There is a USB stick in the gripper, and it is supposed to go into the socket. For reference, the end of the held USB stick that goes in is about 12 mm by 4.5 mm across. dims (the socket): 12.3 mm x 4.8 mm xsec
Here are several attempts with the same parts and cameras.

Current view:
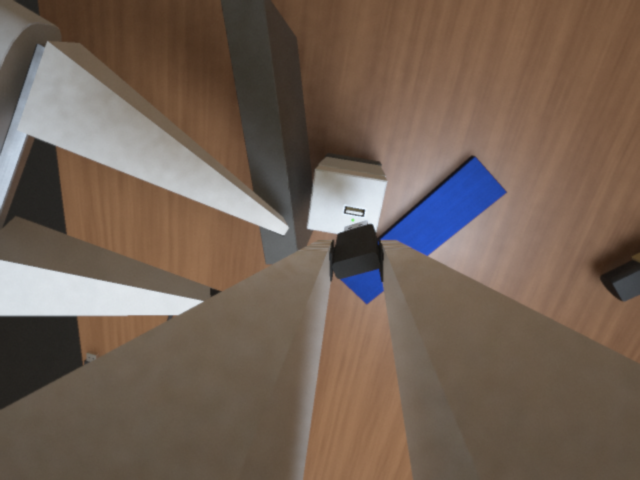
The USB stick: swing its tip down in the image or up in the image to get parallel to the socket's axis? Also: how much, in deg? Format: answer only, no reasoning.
0.0°
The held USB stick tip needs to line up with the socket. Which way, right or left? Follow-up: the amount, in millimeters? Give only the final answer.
left, 1.5 mm
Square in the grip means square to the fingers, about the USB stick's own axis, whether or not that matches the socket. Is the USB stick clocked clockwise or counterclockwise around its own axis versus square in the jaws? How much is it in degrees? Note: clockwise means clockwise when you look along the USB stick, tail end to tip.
counterclockwise, 17.0°
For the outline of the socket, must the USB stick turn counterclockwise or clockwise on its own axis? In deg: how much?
clockwise, 27.8°
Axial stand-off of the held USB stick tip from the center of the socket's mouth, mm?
Hard to tell when looking along the axis: about 14 to 33 mm. A look from the side would help.

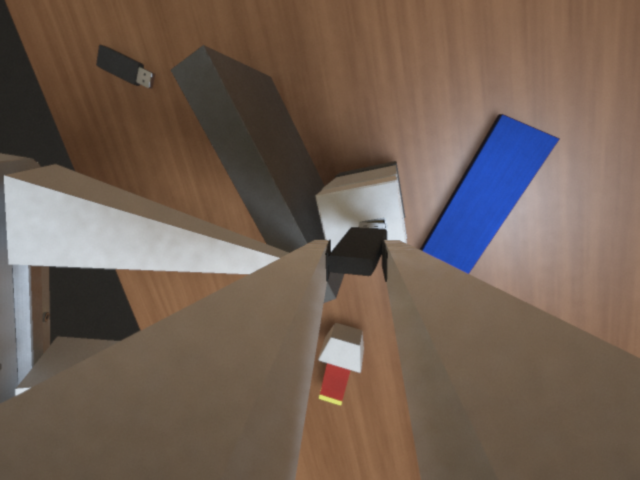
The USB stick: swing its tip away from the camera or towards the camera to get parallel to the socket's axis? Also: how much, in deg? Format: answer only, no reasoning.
away, 2.9°
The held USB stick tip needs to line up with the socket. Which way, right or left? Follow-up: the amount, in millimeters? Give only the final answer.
0.0 mm
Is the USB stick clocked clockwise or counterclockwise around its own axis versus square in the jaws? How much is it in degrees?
counterclockwise, 0.3°
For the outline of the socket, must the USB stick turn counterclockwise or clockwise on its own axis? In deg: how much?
counterclockwise, 10.6°
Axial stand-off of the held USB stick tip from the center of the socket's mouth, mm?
3.0 mm
